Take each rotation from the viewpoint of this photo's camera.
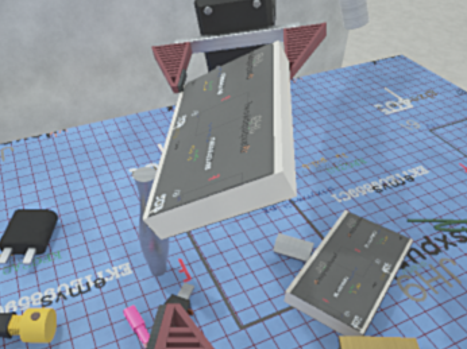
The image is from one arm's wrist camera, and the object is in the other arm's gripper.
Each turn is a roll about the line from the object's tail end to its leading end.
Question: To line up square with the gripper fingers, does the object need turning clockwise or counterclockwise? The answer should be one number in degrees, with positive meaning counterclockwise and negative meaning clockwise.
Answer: -19
